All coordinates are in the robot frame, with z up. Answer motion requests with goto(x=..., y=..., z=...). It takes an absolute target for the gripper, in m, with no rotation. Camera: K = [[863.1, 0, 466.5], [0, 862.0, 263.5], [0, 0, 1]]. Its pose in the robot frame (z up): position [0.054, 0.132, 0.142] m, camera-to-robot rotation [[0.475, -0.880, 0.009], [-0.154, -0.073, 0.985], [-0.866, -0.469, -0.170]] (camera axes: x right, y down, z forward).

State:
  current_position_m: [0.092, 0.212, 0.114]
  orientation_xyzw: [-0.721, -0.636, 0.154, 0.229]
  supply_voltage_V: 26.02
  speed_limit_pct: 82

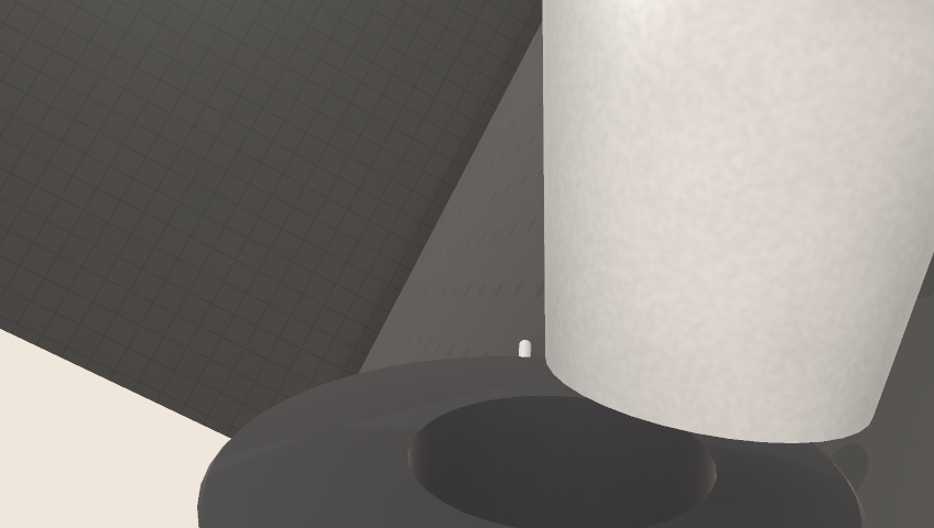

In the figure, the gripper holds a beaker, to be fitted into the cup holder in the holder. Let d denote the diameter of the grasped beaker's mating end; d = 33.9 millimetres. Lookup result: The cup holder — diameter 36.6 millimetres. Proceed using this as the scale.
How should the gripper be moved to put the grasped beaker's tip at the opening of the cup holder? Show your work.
Now at [0.092, 0.212, 0.114]
Move by [-0.016, 0.013, 0.005]
x: 0.092 - 0.016 = 0.076
y: 0.212 + 0.013 = 0.225
z: 0.114 + 0.005 = 0.119
Answer: goto(x=0.076, y=0.225, z=0.119)
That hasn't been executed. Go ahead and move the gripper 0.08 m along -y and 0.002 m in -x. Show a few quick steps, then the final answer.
Now at [0.092, 0.212, 0.114]
Move by [-0.002, -0.080, 0.000]
x: 0.092 - 0.002 = 0.090
y: 0.212 - 0.080 = 0.132
z: 0.114 + 0.000 = 0.114
Answer: goto(x=0.090, y=0.132, z=0.114)
